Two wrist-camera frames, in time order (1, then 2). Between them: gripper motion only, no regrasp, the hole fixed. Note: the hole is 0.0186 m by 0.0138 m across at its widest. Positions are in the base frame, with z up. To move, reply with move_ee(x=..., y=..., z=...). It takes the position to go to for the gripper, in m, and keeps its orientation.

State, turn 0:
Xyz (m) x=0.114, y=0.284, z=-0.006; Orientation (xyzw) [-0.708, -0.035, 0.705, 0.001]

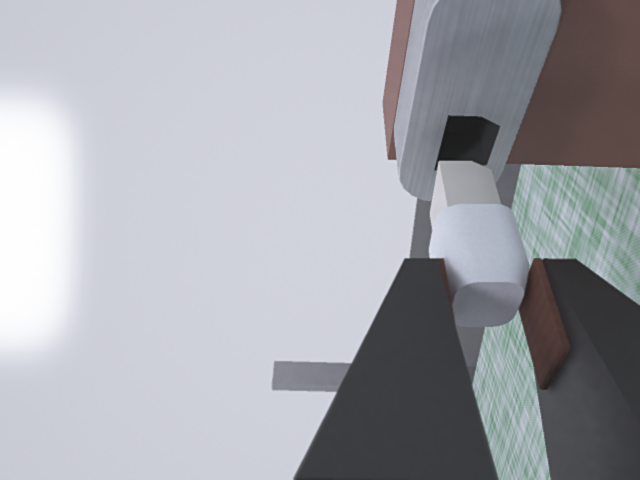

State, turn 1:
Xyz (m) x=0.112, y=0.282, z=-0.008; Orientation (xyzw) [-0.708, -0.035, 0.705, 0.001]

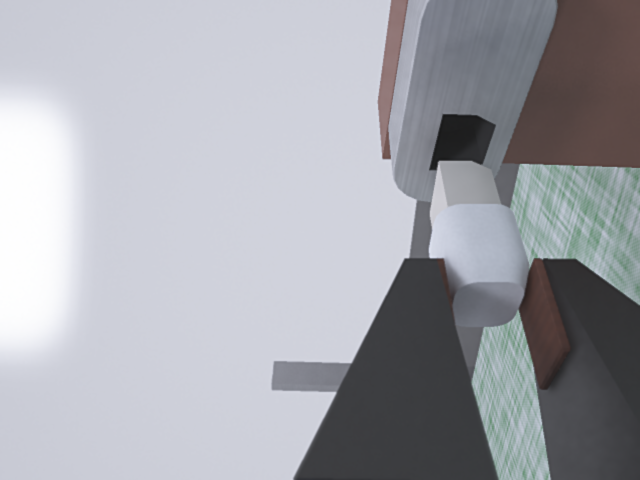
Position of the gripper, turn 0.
x=0.114, y=0.284, z=-0.006
